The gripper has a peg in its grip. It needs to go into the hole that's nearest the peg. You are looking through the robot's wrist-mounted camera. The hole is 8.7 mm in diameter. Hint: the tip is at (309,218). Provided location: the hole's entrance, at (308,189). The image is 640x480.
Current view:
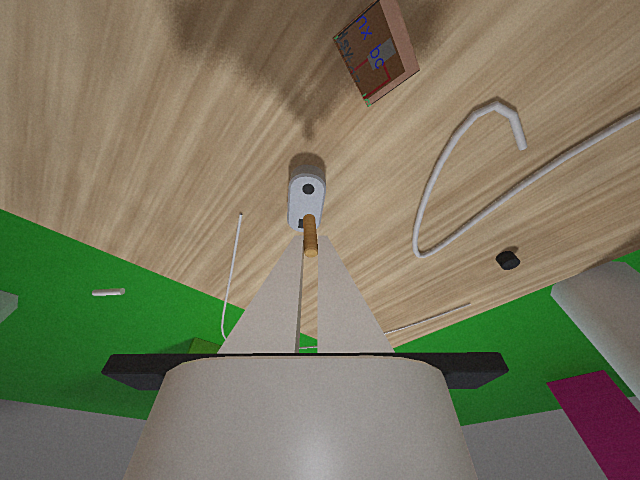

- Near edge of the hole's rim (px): (308,183)
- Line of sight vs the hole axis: 30°
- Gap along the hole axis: 33 mm
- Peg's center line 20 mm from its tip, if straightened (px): (307,240)
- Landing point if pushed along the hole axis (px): (310,190)
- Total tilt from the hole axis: 4°
